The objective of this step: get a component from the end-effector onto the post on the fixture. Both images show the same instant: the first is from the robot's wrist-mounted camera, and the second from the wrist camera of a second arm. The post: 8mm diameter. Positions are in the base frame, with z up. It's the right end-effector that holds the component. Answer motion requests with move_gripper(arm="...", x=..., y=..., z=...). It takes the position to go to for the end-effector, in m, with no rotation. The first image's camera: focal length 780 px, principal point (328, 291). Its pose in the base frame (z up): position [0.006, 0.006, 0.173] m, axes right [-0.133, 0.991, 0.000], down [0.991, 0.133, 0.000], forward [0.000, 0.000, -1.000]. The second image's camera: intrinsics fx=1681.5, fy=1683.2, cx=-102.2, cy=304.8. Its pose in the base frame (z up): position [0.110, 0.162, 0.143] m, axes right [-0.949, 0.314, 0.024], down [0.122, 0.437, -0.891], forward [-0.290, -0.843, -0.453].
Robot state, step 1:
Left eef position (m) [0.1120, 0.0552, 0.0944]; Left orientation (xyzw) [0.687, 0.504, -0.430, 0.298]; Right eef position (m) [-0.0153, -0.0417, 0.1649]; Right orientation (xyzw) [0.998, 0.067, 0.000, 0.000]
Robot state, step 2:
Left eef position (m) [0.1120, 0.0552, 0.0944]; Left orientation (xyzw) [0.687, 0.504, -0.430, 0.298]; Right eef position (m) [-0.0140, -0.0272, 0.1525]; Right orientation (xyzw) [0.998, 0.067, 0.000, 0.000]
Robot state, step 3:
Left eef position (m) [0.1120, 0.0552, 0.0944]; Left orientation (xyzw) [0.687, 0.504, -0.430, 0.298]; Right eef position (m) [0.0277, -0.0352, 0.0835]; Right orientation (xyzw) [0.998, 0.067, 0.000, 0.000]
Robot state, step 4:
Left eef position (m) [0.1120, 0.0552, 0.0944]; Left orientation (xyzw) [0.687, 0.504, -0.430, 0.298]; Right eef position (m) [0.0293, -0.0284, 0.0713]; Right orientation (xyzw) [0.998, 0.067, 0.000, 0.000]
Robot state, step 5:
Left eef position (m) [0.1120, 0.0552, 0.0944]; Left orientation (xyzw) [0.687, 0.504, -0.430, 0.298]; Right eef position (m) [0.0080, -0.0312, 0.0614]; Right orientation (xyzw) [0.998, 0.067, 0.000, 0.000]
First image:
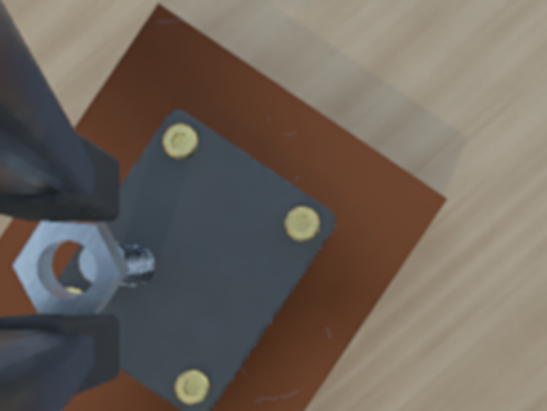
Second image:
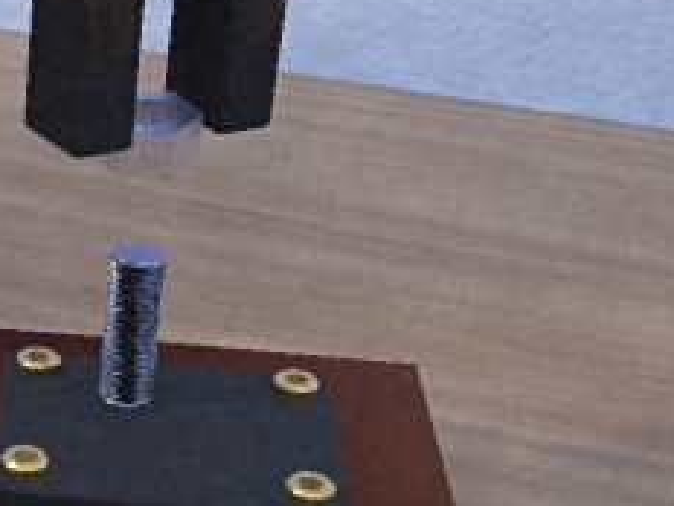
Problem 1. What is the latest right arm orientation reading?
[0.998, 0.067, 0.000, 0.000]
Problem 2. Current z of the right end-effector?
0.0614 m
